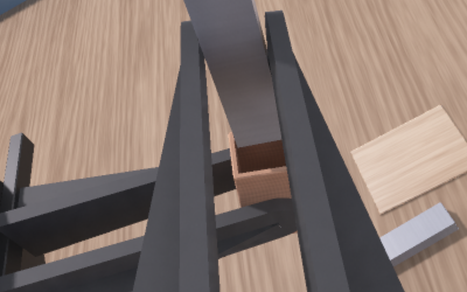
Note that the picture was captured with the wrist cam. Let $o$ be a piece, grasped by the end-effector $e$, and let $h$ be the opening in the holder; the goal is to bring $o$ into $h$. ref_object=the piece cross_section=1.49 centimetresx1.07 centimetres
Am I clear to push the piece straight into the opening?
No. Tilt the piece's back end 5° right and 3° closer to the camera, pivoting on its tip. Move the piece 3 mm closer to the camera. Then push it straight in.
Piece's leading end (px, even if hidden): (260, 129)
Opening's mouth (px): (264, 149)
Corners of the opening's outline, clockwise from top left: (233, 135), (289, 126), (298, 164), (238, 173)
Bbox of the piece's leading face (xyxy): [237, 112, 286, 147]
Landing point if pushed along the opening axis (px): (262, 141)
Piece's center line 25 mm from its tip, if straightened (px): (253, 76)
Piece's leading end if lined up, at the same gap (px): (262, 136)
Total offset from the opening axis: 3 mm
